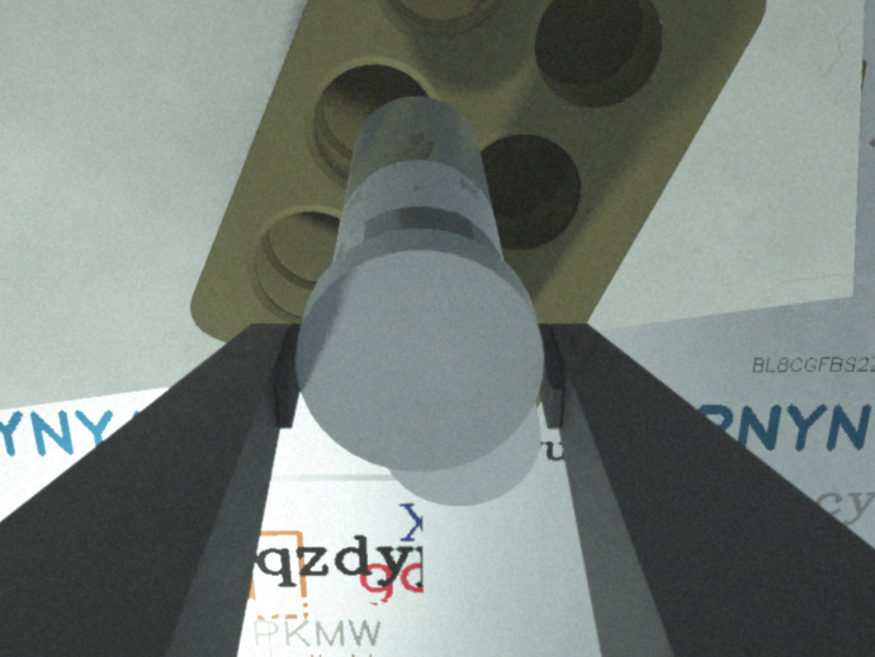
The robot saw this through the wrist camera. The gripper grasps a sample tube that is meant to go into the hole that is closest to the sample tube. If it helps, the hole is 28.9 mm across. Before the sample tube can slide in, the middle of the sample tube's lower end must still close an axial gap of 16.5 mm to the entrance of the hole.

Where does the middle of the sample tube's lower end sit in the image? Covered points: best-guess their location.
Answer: (416, 158)

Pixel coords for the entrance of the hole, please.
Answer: (374, 128)

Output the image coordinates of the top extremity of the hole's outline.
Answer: (373, 64)

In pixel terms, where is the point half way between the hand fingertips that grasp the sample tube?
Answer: (419, 342)

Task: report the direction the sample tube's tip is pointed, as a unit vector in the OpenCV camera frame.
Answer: [-0.01, -0.46, 0.89]

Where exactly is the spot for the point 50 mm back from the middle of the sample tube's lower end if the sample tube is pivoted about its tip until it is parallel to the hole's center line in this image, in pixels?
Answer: (415, 234)

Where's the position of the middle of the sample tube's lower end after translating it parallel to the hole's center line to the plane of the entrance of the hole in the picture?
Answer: (416, 139)

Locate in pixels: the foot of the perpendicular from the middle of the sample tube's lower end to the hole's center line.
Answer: (372, 146)

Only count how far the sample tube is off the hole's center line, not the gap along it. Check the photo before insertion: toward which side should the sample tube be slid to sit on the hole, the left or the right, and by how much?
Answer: The left, 9.7 mm

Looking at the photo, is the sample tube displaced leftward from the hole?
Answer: No

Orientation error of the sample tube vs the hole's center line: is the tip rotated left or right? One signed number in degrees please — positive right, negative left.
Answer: 0

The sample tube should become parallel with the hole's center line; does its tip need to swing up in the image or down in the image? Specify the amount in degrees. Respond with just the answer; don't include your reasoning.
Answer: 0°

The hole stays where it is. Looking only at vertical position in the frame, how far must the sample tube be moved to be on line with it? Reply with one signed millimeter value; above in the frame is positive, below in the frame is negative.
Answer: +2.7 mm

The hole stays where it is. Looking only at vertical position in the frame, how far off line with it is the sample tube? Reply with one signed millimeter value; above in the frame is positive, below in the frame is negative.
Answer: -2.7 mm
